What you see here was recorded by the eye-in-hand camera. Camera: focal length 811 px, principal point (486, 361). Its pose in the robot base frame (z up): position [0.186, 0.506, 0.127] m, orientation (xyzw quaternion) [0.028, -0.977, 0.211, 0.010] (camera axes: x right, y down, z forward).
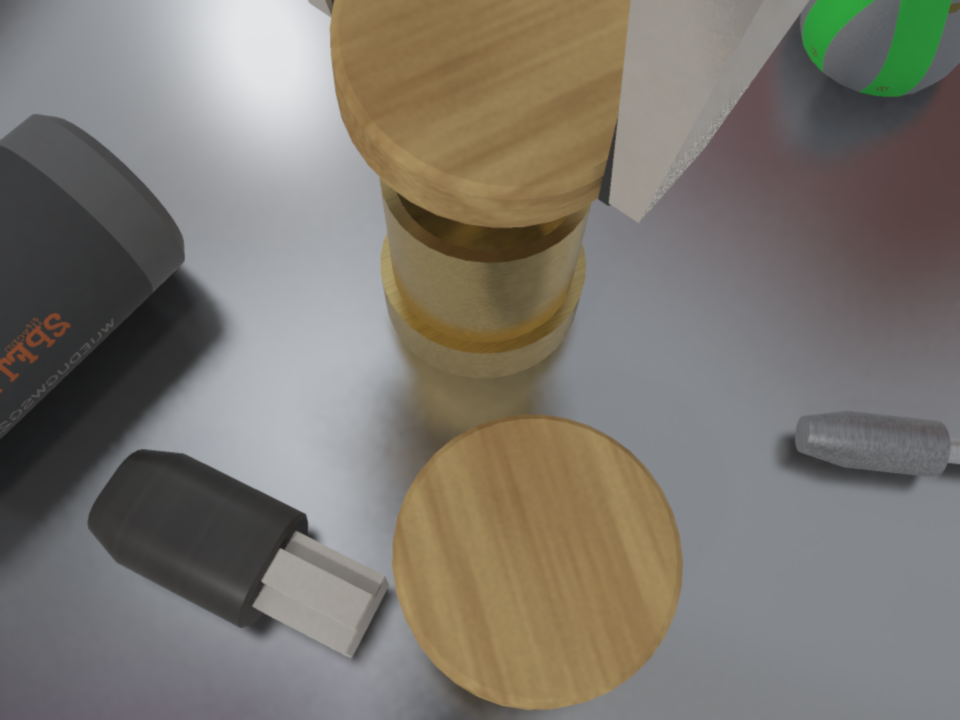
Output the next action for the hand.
Swing the grasped part's top 5 degrees left and 10 degrees away from the camera, pivoting on its lower end. Shift the grasped part 1.0 mm right. Then slide it straight in.
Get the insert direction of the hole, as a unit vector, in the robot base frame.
[0.00, 0.00, -1.00]
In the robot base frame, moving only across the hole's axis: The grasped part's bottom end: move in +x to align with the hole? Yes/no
No
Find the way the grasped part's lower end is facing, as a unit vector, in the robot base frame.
[0.09, -0.17, -0.98]
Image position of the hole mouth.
(488, 169)
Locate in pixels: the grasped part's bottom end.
(481, 148)
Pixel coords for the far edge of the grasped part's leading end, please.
(485, 80)
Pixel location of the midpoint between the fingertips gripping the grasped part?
(498, 80)
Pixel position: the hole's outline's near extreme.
(484, 250)
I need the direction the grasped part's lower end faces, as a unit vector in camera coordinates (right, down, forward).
[-0.11, 0.24, 0.96]
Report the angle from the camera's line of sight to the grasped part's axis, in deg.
29 degrees
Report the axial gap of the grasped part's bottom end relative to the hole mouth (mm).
4.6 mm
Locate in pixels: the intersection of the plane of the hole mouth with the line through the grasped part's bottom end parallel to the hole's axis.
(480, 169)
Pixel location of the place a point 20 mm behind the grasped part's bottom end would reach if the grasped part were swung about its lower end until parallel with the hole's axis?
(486, 32)
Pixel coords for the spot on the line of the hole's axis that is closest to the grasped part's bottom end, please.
(489, 148)
